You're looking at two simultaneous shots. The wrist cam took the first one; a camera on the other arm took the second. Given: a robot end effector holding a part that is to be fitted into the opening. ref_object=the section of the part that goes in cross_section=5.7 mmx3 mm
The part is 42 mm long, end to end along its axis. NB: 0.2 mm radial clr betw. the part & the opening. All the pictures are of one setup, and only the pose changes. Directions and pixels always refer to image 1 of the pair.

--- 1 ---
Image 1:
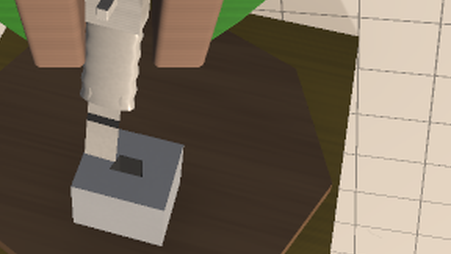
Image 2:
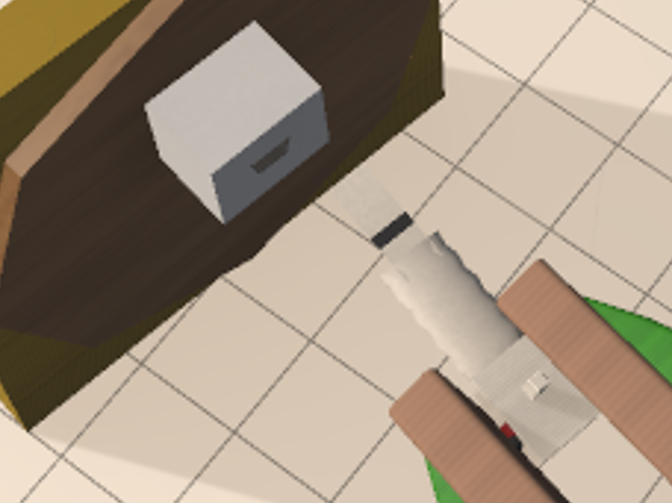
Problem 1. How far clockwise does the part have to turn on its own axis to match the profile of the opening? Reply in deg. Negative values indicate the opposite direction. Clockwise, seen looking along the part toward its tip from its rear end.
-2

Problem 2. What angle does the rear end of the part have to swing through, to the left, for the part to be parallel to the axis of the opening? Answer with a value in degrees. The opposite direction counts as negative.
4

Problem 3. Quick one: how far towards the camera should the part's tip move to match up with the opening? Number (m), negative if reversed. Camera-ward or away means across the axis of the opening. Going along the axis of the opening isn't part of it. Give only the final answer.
-0.0045

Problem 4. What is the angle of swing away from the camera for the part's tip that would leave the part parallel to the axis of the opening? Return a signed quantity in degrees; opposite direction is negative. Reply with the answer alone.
11
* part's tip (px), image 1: (102, 152)
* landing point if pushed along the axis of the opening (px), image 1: (103, 186)
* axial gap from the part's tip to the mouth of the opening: 0.0111 m

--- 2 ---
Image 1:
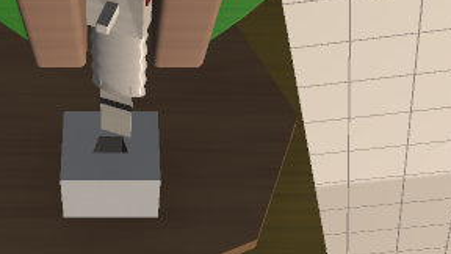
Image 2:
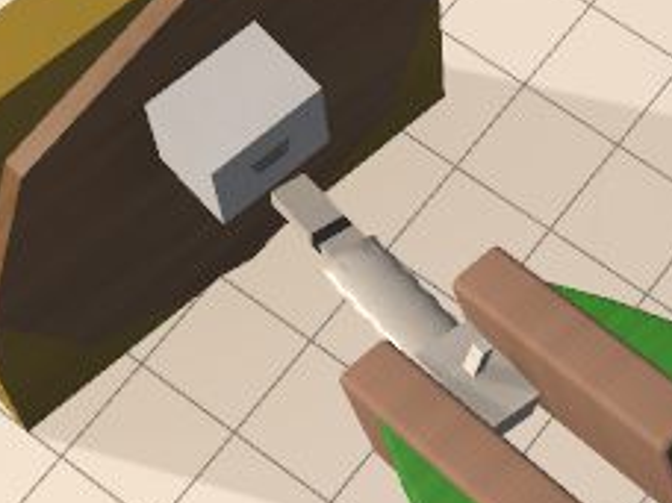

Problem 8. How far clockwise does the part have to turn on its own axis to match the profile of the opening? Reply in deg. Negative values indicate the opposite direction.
-20

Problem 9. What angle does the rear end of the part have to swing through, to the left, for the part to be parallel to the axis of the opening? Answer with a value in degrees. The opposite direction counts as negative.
0

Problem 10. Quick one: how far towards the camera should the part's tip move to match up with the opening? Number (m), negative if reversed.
0.0010

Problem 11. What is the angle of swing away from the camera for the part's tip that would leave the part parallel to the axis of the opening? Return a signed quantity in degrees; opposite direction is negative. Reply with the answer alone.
0
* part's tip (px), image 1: (118, 127)
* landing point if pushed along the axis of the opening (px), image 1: (118, 140)
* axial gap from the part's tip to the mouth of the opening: 0.0042 m

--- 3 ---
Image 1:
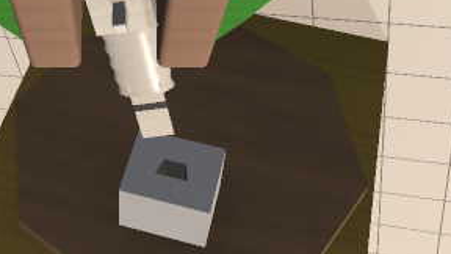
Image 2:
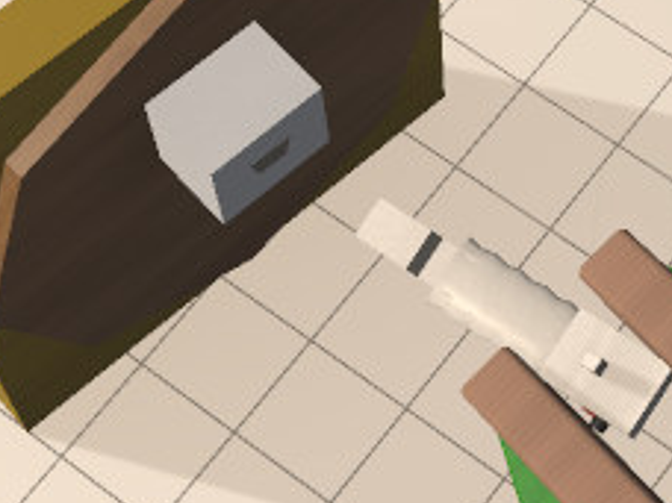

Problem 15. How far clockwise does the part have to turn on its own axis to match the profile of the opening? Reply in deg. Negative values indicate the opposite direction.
17

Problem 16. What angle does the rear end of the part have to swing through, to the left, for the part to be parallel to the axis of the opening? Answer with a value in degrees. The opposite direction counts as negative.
-12

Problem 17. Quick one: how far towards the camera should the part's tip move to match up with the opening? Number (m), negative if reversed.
-0.0023

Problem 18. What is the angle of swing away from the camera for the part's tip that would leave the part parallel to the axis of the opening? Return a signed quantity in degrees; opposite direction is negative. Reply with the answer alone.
0
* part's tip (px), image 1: (158, 129)
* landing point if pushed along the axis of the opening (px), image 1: (155, 178)
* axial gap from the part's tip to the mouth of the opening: 0.0161 m

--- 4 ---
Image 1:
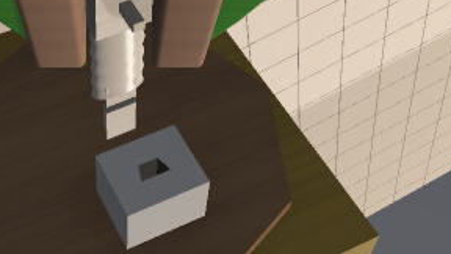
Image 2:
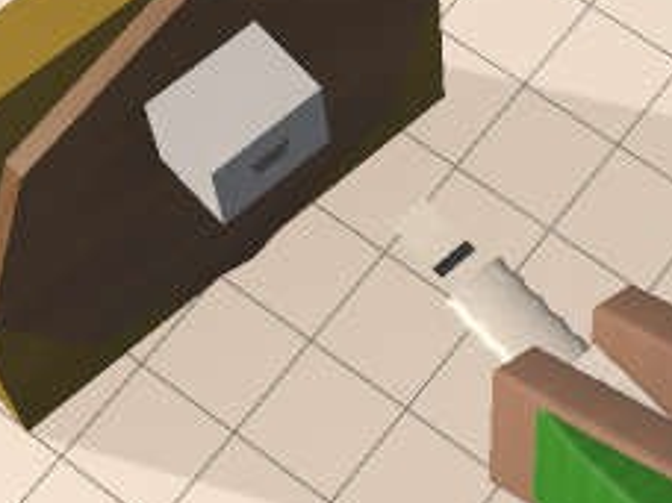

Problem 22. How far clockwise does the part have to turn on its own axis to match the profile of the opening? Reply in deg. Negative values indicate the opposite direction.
1

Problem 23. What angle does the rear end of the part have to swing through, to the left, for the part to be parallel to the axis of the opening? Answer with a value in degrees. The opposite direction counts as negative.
0

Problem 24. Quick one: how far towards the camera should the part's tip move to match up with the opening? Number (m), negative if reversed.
-0.0030

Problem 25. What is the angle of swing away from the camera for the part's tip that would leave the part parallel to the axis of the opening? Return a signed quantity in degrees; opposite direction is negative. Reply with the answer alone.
0
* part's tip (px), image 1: (117, 128)
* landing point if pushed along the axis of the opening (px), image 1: (117, 180)
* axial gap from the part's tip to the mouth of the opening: 0.0177 m
